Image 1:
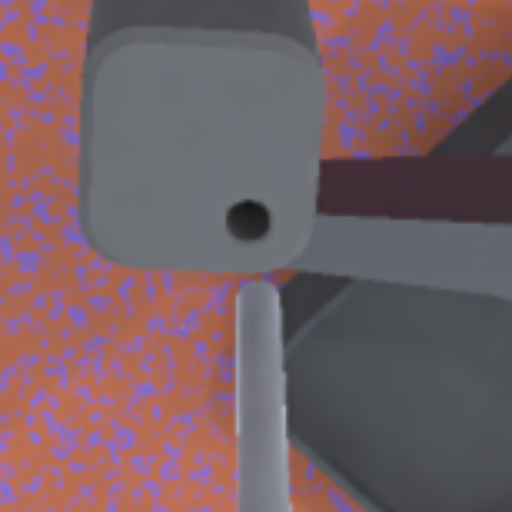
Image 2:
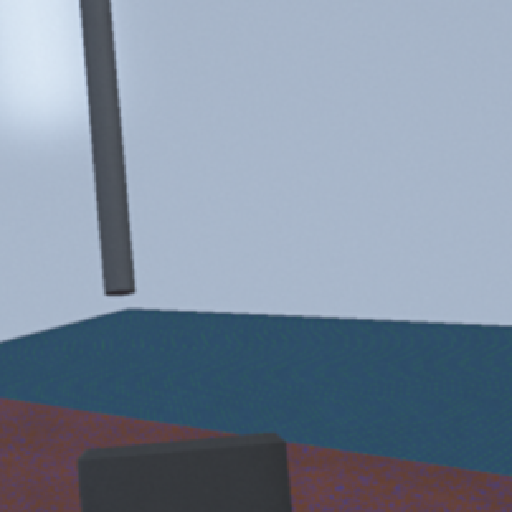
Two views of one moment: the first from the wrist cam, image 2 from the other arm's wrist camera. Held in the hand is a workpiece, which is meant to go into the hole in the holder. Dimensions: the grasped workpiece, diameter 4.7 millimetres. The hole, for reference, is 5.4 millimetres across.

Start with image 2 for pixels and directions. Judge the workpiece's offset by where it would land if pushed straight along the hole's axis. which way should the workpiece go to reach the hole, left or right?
left
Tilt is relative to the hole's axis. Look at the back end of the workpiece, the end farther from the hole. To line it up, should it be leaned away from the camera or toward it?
Toward it
